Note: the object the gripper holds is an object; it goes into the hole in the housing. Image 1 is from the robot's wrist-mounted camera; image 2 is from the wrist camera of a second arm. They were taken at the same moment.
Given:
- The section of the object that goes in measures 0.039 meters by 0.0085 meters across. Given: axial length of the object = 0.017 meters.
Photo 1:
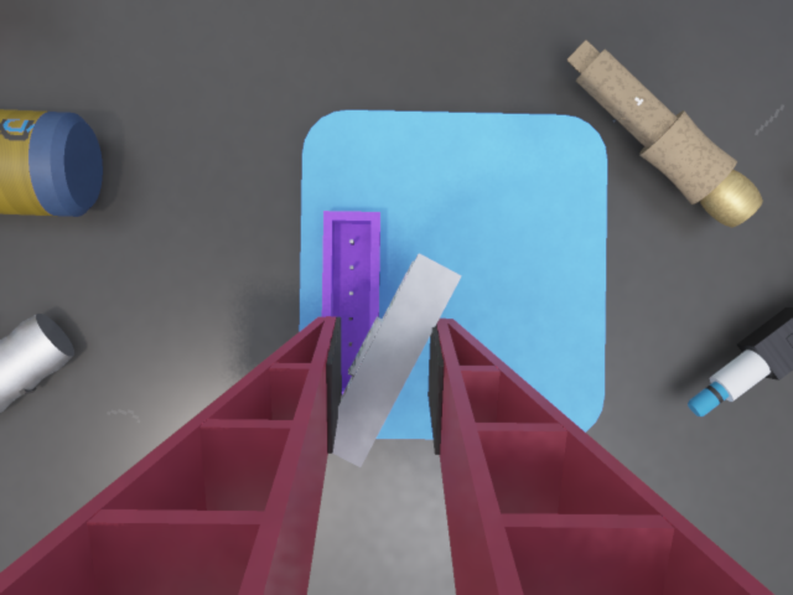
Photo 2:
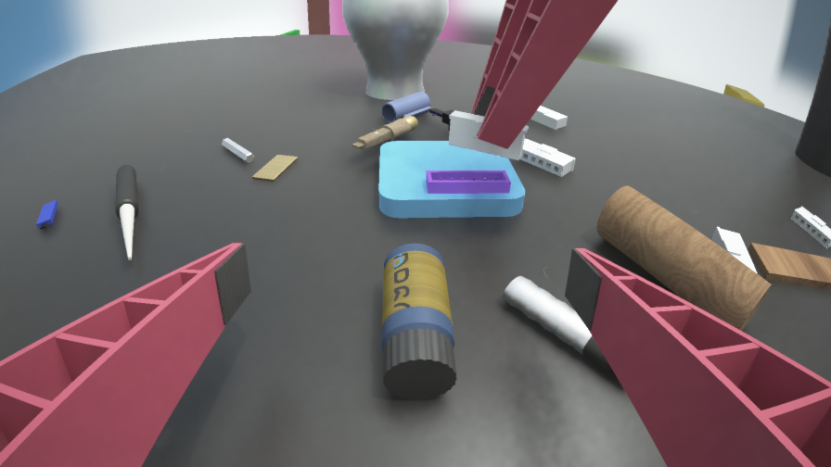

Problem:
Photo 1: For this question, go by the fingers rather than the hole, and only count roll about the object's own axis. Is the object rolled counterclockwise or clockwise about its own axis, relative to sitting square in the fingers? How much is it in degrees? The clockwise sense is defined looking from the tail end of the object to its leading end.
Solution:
26.9° clockwise

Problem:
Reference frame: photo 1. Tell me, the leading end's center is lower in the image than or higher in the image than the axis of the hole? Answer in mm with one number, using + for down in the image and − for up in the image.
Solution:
9.7

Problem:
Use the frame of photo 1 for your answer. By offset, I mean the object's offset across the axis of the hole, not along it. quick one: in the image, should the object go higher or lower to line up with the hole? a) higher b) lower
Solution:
a

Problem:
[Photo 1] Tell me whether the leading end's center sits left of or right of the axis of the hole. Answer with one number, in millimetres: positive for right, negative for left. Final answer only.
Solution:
8.4

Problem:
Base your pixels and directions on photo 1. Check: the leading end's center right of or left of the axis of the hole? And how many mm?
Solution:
8.4 mm right

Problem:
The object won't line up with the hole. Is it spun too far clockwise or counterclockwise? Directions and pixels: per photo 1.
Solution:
It's spun 26.9° too far clockwise.

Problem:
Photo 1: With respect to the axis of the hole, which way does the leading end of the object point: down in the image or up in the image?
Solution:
up
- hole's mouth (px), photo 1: [350, 306]
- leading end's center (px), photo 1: [387, 351]
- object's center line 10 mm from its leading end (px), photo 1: [388, 356]
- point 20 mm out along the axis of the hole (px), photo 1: [346, 306]
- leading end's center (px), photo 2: [485, 149]
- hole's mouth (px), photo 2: [468, 176]
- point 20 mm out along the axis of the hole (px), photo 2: [471, 141]
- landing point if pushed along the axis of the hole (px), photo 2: [483, 168]
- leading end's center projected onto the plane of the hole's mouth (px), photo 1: [386, 348]

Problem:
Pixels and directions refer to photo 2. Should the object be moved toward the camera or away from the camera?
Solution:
toward the camera

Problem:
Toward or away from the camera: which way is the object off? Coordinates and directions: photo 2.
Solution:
Away from the camera

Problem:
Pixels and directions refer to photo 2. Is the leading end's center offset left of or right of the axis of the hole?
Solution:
right
